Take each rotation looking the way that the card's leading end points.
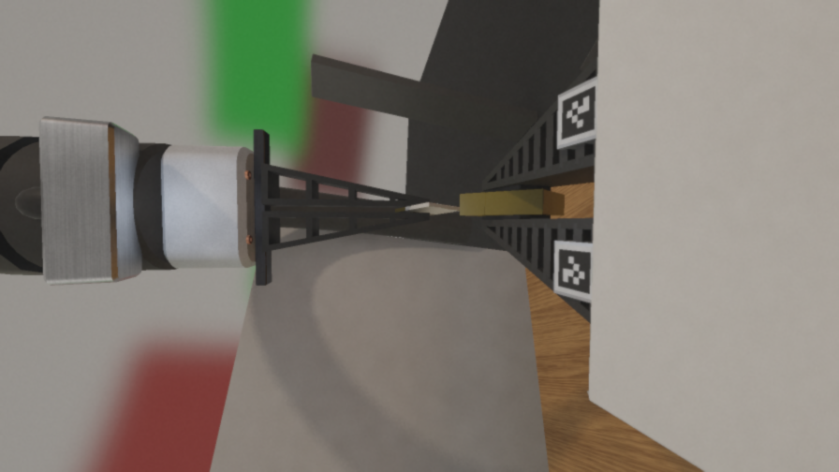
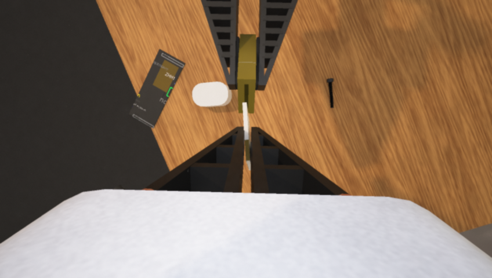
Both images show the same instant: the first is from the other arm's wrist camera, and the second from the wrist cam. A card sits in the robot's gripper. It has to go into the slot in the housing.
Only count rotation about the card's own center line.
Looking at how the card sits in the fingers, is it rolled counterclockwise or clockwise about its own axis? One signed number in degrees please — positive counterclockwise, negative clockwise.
4
